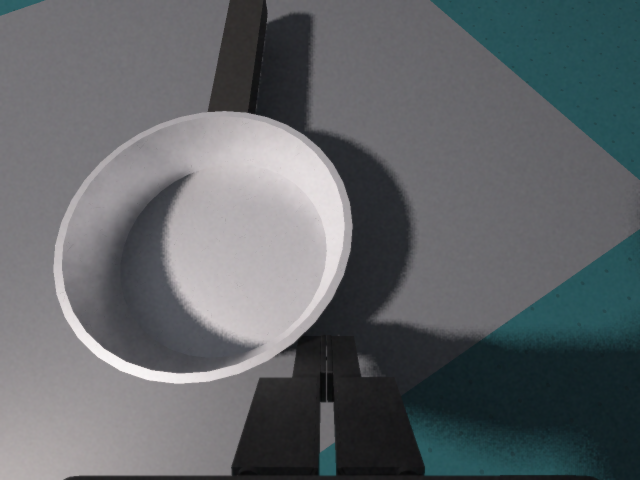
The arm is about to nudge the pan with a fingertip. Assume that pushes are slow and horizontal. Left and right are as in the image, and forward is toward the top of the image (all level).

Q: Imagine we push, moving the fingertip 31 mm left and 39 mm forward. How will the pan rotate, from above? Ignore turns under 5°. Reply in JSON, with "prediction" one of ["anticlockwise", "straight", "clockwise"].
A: {"prediction": "straight"}

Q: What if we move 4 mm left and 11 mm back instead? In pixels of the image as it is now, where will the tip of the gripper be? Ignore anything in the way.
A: (316, 374)

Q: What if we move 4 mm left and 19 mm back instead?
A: (316, 397)

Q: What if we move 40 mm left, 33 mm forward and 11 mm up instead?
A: (236, 269)
